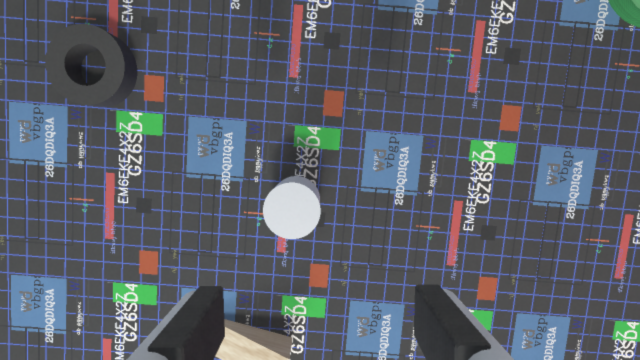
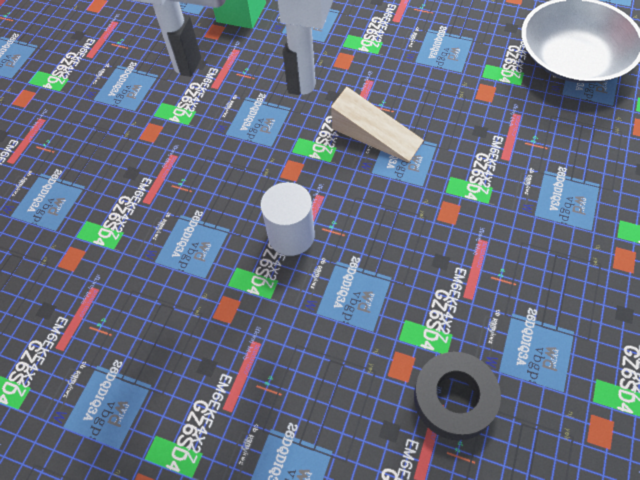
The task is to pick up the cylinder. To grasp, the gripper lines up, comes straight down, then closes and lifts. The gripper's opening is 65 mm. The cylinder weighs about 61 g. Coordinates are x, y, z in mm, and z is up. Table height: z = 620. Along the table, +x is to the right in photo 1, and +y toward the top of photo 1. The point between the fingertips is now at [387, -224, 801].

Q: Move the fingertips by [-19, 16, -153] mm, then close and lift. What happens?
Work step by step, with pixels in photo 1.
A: Open fingertips: [253, 197] and [336, 197]
Their height above the table: 28 mm
Way in: clear.
The fingers overlap it by 23 mm from their tips.
Width at the pads: 40 mm
Once gripped, the pads press on it head-on.
Weight: about 61 g
Center of mass: [294, 204], 7 mm horizontally from the middle of where it's gripped
The pads can hold that.
Answer: It's held firmly, and lifts cleanly.
